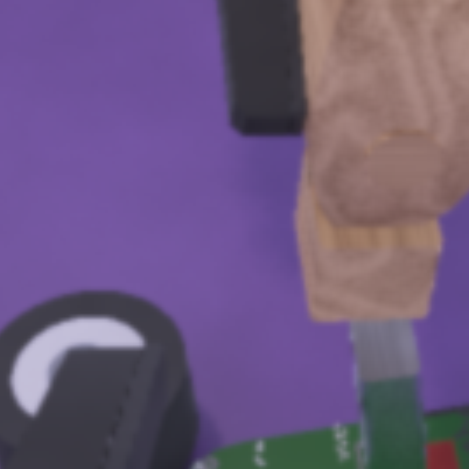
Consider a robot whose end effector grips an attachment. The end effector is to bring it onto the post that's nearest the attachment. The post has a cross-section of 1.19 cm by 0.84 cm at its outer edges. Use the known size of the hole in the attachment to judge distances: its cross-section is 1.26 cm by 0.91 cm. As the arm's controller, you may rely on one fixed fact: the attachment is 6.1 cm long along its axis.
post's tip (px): [384, 344]
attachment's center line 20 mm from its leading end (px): [378, 156]
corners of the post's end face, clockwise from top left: [347, 316], [407, 306], [421, 373], [359, 383]
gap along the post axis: 13.2 mm
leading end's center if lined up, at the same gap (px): [378, 279]
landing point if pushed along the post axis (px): [366, 332]

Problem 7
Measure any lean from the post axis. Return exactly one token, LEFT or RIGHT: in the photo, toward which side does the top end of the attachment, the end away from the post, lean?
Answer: RIGHT

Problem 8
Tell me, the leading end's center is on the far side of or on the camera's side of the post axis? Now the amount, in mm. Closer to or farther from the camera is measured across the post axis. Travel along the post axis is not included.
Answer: 2.3 mm to the far side

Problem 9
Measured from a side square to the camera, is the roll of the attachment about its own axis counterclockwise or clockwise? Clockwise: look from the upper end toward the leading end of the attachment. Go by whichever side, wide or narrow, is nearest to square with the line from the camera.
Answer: counterclockwise

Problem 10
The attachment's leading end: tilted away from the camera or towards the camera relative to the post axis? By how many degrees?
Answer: 1 degree towards
